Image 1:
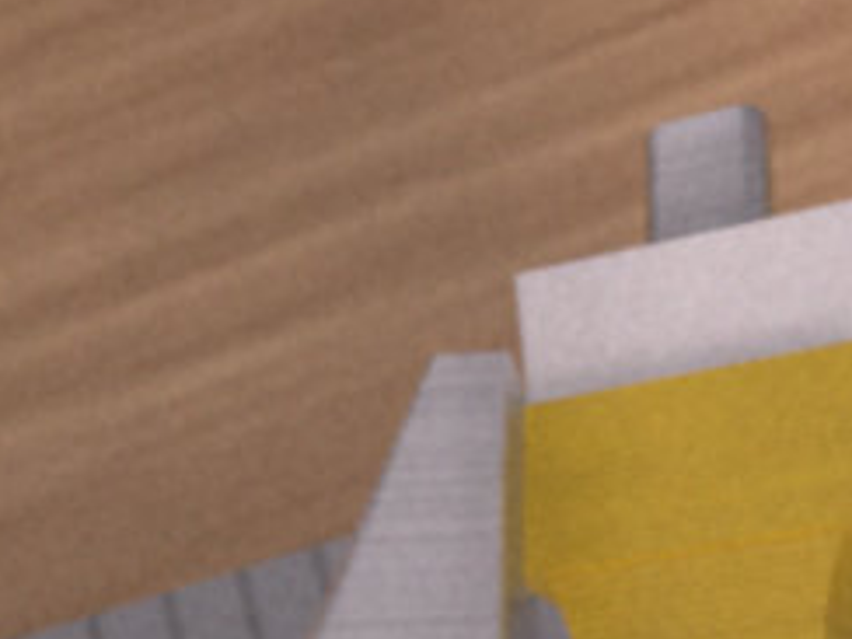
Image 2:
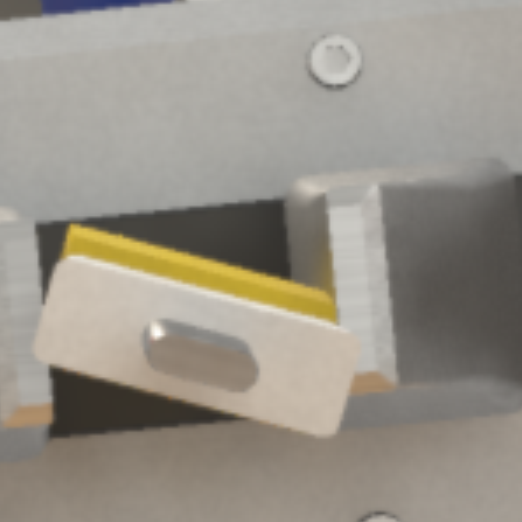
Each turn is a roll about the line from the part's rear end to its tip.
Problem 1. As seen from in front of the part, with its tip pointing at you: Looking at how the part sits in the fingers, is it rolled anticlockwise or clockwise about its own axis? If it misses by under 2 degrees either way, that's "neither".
clockwise
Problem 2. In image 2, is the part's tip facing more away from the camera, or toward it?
toward
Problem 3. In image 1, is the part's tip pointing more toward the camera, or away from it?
away
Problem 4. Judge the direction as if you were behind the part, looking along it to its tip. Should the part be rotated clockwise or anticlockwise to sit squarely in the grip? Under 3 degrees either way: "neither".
clockwise
